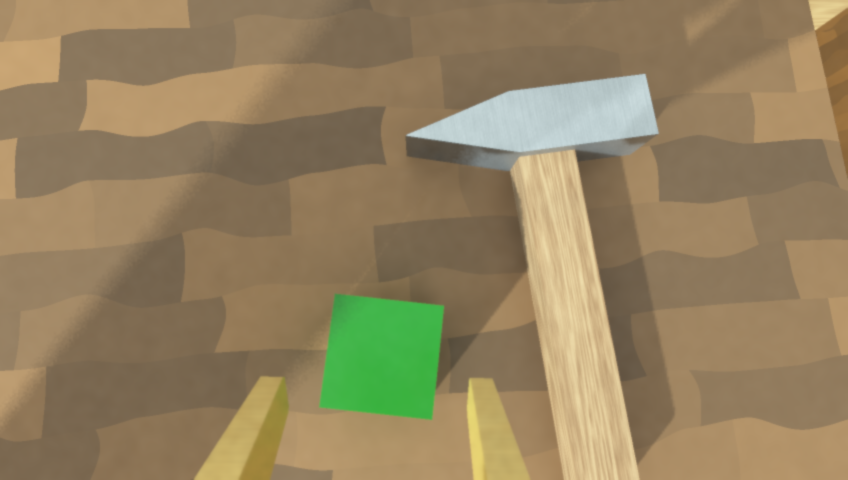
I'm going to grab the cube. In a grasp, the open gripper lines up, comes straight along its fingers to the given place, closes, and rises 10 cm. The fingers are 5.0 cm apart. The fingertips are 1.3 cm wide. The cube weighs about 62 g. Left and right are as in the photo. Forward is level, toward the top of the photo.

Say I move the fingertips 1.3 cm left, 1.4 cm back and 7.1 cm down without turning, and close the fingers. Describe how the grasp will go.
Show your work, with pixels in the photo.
Open fingertips: (300, 397) and (419, 398)
Their height above the table: 1.2 cm
Way in: a finger hits the cube at (430, 411).
Answer: A finger hits the cube on the way in.

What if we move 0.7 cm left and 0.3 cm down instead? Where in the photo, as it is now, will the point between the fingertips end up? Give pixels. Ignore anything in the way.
(351, 390)

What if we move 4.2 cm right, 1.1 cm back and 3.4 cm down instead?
(507, 407)
